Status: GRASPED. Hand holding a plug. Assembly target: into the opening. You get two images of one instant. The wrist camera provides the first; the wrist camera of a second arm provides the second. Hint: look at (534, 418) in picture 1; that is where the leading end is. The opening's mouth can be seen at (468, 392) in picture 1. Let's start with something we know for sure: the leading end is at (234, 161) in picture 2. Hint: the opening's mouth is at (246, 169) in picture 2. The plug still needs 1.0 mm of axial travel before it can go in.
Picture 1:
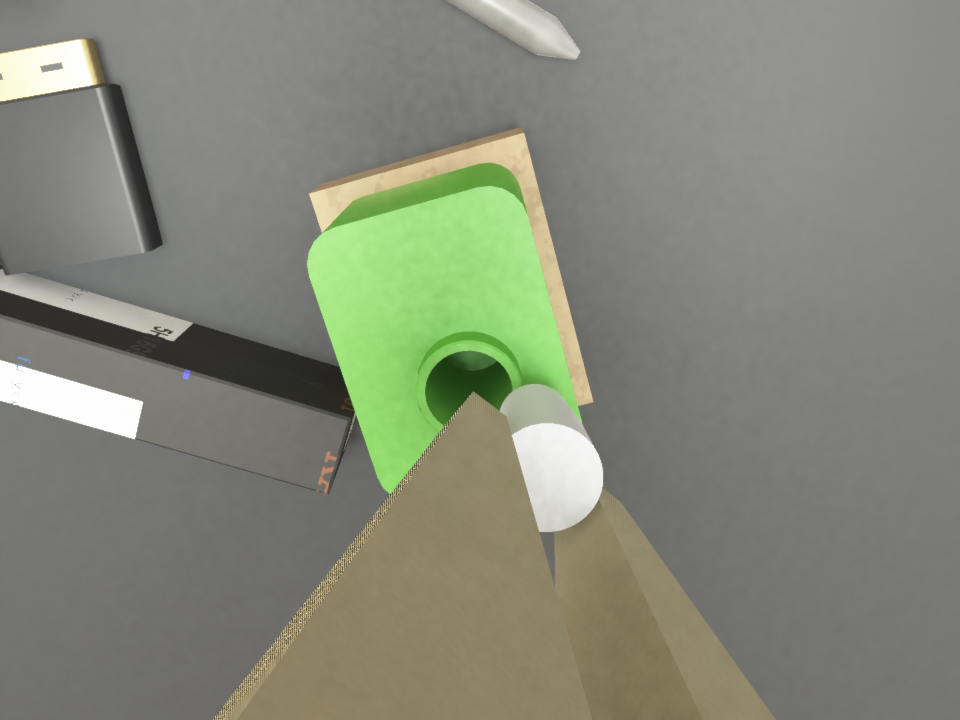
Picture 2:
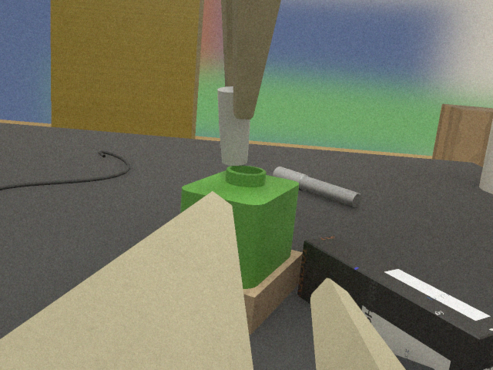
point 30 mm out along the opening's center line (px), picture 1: (465, 462)
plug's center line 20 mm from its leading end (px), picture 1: (540, 448)
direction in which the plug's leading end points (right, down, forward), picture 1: [0.01, -0.17, 0.98]
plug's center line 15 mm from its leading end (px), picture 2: (234, 132)
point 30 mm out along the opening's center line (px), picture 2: (252, 106)
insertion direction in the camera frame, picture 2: [-0.09, 0.96, 0.27]
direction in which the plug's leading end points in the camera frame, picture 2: [0.00, 0.93, 0.36]
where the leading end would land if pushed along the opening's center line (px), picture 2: (234, 163)
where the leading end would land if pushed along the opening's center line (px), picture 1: (534, 416)

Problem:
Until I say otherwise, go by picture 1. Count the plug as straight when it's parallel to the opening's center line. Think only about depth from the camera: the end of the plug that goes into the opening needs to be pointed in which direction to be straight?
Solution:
Toward the camera

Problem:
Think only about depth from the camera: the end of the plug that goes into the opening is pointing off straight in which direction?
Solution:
Away from the camera

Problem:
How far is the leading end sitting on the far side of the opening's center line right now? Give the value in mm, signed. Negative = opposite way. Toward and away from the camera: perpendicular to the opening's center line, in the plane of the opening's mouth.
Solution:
+5

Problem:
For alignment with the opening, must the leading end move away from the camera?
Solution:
no

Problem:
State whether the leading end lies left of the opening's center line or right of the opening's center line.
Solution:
right

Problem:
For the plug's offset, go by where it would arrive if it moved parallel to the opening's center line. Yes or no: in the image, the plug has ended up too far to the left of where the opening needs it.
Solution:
No

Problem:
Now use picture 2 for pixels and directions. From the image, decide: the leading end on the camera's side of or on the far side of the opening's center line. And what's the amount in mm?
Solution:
11 mm to the far side

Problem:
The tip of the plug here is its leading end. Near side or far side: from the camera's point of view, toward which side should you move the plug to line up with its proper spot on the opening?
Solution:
Near side

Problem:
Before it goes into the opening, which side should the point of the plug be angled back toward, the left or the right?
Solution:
It should be angled back toward the left.
